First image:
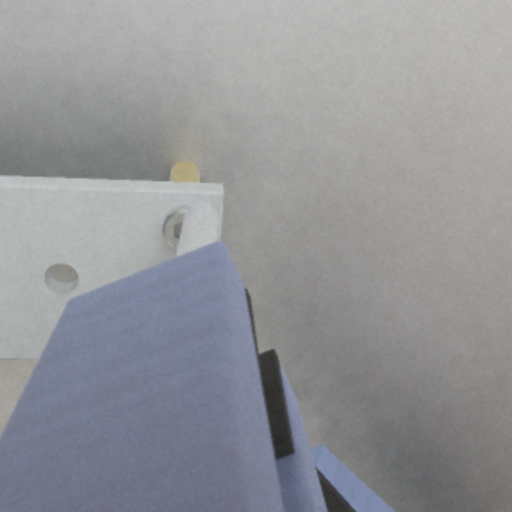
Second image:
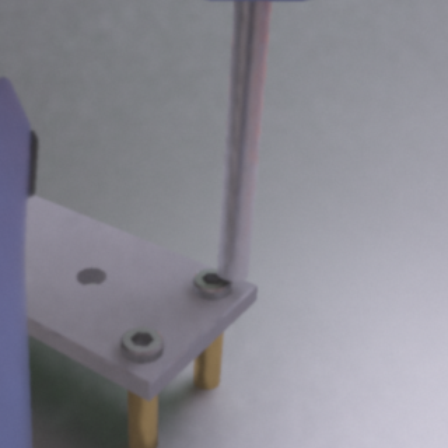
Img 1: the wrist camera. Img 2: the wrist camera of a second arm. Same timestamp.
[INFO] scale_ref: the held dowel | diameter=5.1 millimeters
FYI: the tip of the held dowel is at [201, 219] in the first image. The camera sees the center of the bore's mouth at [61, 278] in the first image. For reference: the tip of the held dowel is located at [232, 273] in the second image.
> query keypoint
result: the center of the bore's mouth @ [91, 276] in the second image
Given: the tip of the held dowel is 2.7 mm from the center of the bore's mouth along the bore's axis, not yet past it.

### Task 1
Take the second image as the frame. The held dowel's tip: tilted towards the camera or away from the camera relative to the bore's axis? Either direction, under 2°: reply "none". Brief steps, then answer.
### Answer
If it were straight, the held dowel would be seen about 54° from end-on
It's seen about 61° from end-on
Its back end leans 61 - 54 = 7° away from the camera, so its tip points towards the camera
Final answer: towards
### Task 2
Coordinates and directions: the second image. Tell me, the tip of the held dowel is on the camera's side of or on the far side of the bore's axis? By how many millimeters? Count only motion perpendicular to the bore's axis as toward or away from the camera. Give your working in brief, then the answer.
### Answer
The second image: tip at [232, 273], bore at [91, 276]
The first image: tip at [201, 219], bore at [61, 278]
Let g be the gap along the axis, d the offset away from the second image's camera, and s the offset to the right in the second image
s ≈ 23.9 mm
In the second image it looks -1.0 mm out along the axis: 0.81 g + 0.59 d - 0.07 s = -1.0
In the first image it looks -13.7 mm out along the axis: 0.48 g - 0.55 d - 0.69 s = -13.7
Solving: g = 2.8 mm, d = -2.7 mm
Final answer: 2.7 mm to the camera's side
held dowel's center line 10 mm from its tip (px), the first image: [198, 241]
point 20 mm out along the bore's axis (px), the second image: [85, 175]
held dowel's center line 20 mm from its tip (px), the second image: [241, 159]
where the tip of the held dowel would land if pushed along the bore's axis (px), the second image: [231, 286]
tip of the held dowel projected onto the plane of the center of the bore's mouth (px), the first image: [201, 212]
